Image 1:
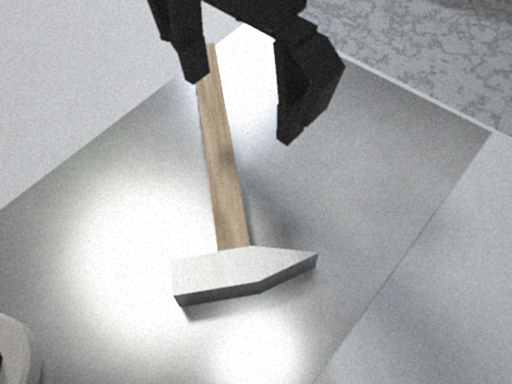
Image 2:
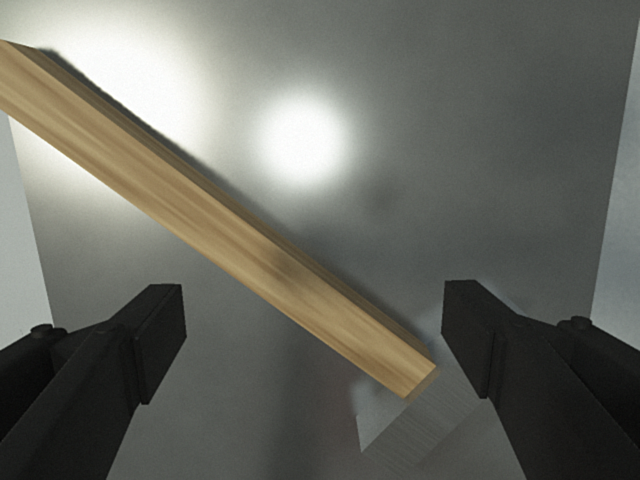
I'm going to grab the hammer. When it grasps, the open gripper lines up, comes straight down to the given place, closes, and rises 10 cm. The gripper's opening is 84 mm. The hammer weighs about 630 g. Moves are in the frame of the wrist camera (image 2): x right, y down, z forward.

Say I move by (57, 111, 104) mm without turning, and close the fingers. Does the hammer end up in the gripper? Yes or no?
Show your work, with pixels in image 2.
Open fingertips: (342, 475) and (488, 472)
Their height above the table: 19 mm
Way in: clear.
The fingers overlap it by 10 mm from their tips.
They only catch its edge, so the first finger pushes it aside.
Answer: No

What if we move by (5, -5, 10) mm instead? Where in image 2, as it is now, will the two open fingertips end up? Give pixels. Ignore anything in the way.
(209, 292) and (449, 289)

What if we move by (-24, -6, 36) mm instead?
(152, 282) and (357, 279)

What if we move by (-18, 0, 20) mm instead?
(154, 301) and (379, 298)

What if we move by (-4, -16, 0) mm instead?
(173, 262) and (431, 258)

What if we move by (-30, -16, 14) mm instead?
(112, 258) and (347, 255)

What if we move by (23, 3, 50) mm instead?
(272, 298) and (460, 295)

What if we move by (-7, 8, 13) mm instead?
(177, 328) and (413, 324)
